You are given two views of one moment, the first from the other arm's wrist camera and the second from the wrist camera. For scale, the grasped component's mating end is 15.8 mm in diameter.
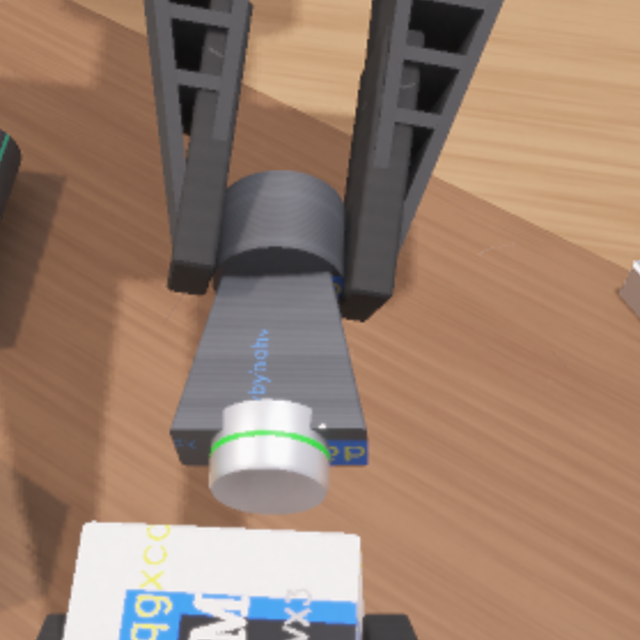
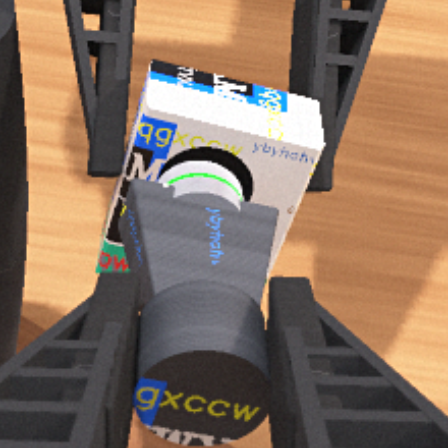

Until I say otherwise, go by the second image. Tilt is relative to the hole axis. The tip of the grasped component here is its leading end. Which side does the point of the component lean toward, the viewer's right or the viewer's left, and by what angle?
The viewer's left, 2°
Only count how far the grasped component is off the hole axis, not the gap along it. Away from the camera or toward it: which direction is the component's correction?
Away from the camera.
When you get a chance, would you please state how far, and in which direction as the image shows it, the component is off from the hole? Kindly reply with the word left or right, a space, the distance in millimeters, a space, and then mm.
left 1.4 mm
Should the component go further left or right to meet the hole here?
right
